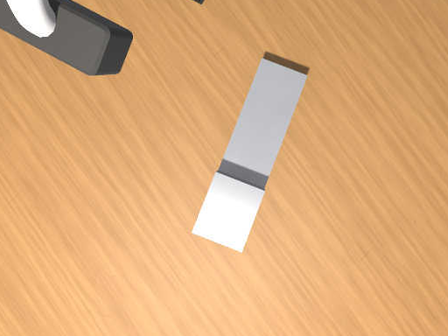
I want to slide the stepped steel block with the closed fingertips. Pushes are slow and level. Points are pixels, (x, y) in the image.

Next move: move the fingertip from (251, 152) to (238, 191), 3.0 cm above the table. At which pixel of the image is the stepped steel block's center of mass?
(246, 165)

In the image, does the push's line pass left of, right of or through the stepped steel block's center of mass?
Through it

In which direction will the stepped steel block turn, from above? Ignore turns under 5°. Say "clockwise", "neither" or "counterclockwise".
neither
